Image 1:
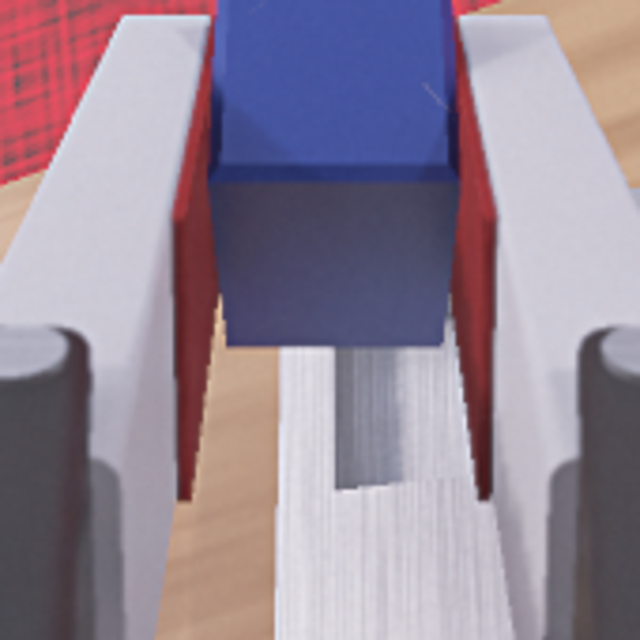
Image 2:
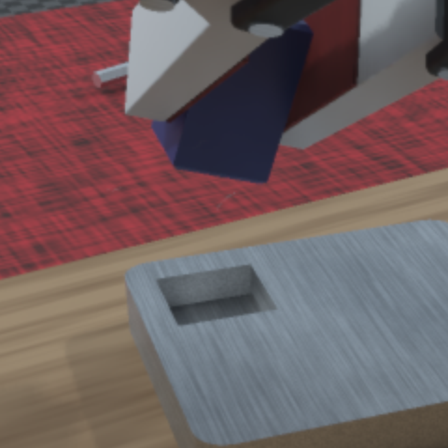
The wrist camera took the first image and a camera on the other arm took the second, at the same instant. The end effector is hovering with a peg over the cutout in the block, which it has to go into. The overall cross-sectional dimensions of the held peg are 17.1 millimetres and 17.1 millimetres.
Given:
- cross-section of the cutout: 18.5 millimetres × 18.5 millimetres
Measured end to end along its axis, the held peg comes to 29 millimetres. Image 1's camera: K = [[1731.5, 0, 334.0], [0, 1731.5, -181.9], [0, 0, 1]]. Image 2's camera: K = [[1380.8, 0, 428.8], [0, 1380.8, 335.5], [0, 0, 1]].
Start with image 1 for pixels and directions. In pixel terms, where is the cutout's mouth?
(426, 380)
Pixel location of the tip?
(334, 252)
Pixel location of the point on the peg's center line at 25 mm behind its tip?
(334, 95)
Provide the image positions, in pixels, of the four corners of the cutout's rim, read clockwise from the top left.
(333, 301), (515, 275), (529, 468), (332, 491)
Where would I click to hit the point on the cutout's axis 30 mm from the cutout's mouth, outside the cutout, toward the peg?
(322, 239)
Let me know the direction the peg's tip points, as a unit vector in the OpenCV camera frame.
[0.00, 0.64, 0.77]
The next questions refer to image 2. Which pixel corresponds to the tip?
(207, 159)
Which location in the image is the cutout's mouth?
(215, 293)
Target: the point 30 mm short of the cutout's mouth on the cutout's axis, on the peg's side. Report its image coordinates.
(206, 143)
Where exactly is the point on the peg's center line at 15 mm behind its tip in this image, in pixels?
(230, 79)
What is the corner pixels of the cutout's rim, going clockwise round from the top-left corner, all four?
(155, 279), (250, 264), (278, 309), (177, 326)
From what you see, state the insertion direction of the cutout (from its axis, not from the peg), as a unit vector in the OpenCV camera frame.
[-0.03, 0.86, 0.51]
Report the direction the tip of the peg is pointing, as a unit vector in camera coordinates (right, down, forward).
[-0.33, 0.86, 0.39]
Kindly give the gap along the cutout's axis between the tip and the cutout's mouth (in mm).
26.9 mm
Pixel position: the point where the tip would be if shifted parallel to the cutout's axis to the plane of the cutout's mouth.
(215, 293)
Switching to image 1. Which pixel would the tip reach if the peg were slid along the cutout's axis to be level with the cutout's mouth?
(426, 377)
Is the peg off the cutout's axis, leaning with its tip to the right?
no
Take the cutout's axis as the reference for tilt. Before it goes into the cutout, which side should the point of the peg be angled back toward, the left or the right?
It should be angled back toward the right.
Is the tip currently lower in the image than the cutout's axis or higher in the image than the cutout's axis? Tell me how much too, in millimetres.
higher, 0.3 mm
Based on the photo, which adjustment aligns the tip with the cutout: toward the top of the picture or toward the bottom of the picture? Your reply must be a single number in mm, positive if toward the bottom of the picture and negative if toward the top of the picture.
0.3
